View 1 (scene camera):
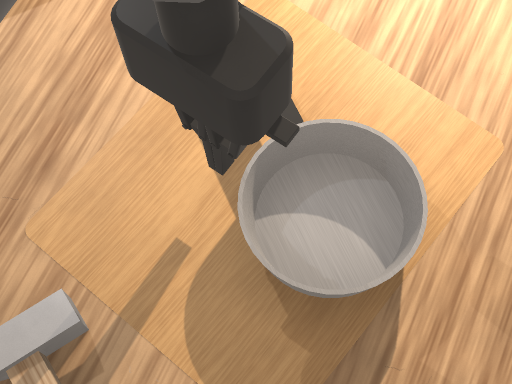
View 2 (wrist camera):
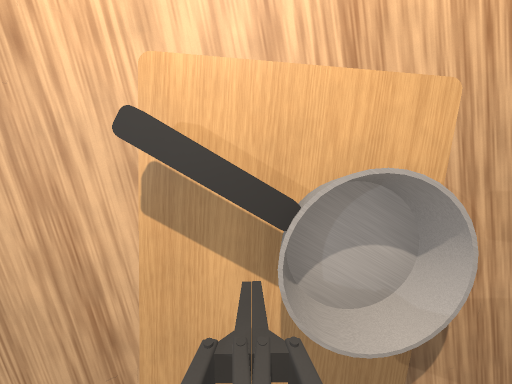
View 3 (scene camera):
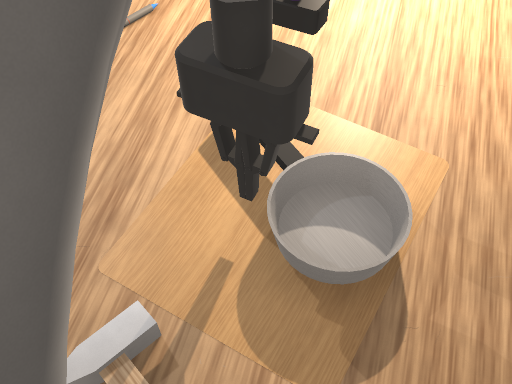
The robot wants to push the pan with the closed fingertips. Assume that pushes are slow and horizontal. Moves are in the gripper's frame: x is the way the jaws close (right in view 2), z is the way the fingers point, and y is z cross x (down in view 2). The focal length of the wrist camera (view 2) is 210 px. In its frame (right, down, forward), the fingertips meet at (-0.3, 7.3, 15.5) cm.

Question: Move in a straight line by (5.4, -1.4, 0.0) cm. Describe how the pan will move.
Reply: It slides along with almost no turn.

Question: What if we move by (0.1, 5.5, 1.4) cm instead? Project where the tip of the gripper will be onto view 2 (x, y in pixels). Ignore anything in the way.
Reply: (252, 341)
